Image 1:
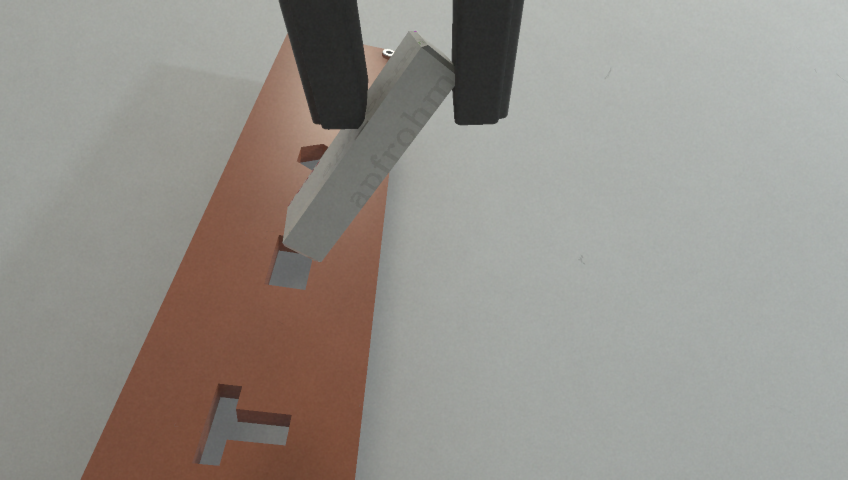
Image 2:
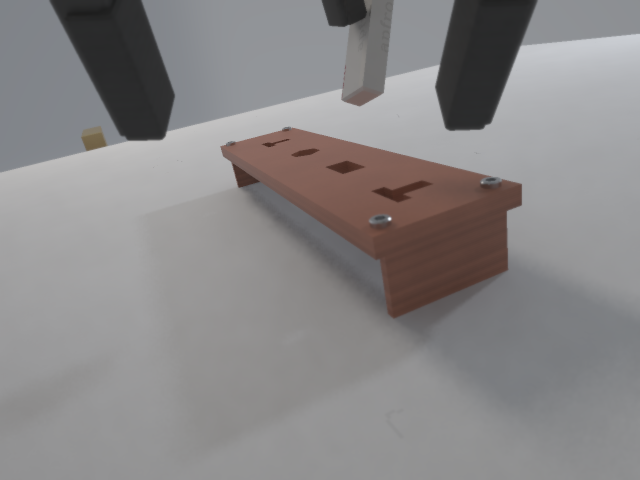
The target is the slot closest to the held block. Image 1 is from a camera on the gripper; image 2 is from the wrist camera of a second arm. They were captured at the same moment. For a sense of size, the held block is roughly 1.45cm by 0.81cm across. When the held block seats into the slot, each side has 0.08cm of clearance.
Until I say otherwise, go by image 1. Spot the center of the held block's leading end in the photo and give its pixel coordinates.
(301, 236)
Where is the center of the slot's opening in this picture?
(291, 261)
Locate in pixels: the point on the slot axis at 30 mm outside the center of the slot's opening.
(293, 169)
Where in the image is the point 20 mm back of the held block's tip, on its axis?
(358, 157)
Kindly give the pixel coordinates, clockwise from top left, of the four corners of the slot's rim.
(278, 234), (316, 240), (305, 289), (263, 284)
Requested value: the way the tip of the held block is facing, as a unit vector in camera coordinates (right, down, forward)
[-0.61, 0.72, 0.33]
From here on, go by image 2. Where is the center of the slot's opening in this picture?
(344, 167)
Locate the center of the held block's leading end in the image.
(361, 98)
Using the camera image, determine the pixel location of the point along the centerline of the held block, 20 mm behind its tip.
(367, 41)
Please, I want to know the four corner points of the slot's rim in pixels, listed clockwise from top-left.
(324, 167), (346, 160), (366, 167), (342, 174)
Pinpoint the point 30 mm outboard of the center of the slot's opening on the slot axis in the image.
(331, 85)
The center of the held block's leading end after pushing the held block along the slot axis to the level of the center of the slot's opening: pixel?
(371, 169)
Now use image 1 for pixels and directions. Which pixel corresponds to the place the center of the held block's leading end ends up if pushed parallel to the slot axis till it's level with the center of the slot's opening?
(298, 307)
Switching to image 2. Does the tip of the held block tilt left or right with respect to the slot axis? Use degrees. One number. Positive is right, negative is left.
-15
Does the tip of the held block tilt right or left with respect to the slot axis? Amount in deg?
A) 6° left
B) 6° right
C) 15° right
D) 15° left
D
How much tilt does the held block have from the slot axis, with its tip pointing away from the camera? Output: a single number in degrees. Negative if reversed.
-29
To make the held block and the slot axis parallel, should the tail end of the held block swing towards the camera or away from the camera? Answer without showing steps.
towards
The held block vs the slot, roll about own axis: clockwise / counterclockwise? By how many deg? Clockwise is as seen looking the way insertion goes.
3° counterclockwise
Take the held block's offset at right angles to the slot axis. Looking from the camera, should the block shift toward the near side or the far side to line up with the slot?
Far side
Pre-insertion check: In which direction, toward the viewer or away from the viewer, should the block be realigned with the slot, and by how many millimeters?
Away from the viewer, 10.3 mm
